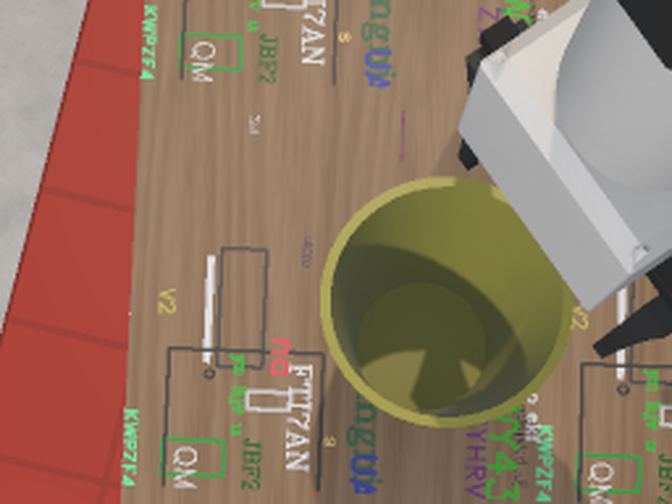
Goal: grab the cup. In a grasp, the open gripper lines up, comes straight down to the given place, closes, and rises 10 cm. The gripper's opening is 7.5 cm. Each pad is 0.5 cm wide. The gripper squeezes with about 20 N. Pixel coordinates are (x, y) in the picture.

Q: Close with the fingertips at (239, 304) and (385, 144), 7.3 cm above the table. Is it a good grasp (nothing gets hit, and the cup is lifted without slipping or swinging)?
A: No.
